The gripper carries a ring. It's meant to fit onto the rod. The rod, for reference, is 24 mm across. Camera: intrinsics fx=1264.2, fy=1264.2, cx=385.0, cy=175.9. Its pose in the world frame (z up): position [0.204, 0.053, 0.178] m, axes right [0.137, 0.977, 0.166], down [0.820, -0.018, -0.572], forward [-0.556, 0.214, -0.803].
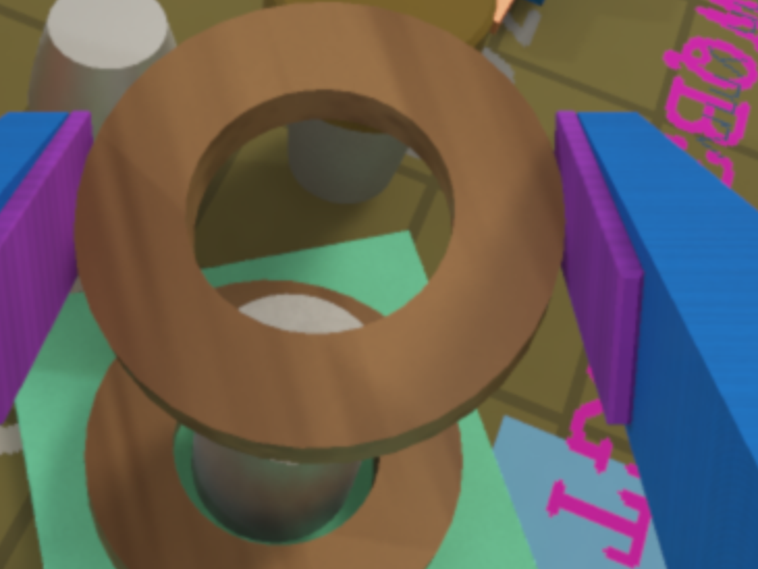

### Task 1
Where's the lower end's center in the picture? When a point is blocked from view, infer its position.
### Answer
[322, 231]
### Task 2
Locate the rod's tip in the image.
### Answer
[294, 375]
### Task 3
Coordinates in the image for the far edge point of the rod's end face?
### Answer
[313, 297]
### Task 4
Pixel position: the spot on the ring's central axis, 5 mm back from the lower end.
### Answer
[321, 213]
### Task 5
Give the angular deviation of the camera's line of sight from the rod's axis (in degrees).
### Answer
27
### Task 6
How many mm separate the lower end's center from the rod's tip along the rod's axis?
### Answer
26.1 mm
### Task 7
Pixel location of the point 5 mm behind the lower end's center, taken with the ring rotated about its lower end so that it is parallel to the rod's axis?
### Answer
[328, 207]
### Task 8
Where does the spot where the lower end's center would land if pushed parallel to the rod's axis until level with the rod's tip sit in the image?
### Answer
[297, 338]
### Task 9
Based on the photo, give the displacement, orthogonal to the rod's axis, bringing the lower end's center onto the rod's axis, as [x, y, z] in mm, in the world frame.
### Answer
[5.3, -0.9, 0.0]
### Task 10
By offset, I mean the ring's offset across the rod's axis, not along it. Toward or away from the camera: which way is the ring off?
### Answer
Away from the camera
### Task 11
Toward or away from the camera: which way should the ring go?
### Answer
Toward the camera
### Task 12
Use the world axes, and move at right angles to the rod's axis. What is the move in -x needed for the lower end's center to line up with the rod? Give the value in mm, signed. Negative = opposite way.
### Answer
-5.3
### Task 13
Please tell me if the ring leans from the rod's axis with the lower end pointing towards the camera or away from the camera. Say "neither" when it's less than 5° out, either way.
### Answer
away
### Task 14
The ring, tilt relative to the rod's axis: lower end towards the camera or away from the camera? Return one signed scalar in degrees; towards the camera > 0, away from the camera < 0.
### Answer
-10
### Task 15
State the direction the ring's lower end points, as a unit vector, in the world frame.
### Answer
[-0.13, 0.18, -0.98]
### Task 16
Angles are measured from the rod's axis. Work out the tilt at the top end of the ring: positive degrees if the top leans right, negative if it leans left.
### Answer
-8°
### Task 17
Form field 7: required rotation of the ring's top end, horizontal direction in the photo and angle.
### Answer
Right, 8°
